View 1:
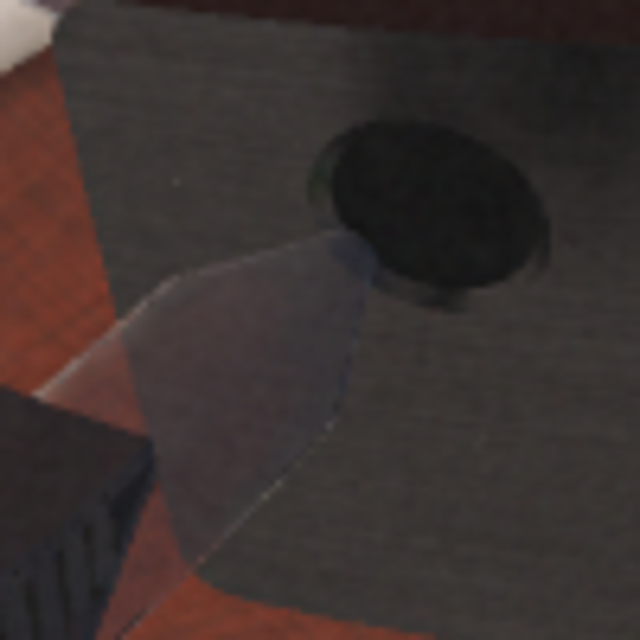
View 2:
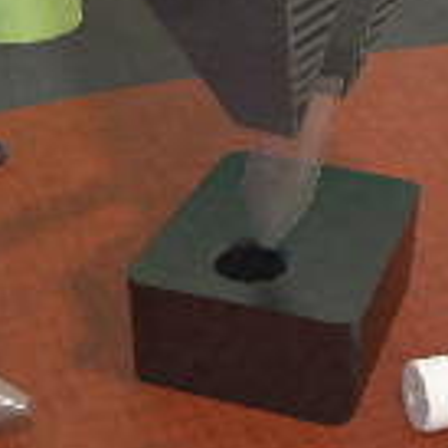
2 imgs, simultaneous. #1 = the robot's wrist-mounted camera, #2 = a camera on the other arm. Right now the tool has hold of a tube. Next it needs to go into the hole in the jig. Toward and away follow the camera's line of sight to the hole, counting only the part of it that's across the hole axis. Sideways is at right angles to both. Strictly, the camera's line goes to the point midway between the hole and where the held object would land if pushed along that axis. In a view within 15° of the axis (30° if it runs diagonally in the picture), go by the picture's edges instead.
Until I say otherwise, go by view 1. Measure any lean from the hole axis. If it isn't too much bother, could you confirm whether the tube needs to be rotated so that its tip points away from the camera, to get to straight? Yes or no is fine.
Yes

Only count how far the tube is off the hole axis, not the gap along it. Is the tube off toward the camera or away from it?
away

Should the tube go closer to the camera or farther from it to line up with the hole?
Closer

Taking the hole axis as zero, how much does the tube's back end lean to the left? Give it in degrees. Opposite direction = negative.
7

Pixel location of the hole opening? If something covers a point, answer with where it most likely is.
(427, 219)

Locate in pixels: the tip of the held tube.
(353, 248)

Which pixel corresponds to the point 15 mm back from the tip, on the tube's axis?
(234, 367)

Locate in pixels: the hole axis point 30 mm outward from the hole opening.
(254, 476)

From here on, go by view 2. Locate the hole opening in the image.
(250, 259)

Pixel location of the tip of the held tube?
(265, 244)

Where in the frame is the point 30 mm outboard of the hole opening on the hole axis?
(251, 141)

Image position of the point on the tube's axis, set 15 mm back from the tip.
(278, 187)

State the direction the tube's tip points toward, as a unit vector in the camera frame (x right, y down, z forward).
[-0.20, 0.69, 0.69]

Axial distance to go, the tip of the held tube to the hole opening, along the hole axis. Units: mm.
5 mm

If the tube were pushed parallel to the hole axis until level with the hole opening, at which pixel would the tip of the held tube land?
(265, 263)

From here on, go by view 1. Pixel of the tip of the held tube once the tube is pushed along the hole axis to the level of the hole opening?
(379, 210)
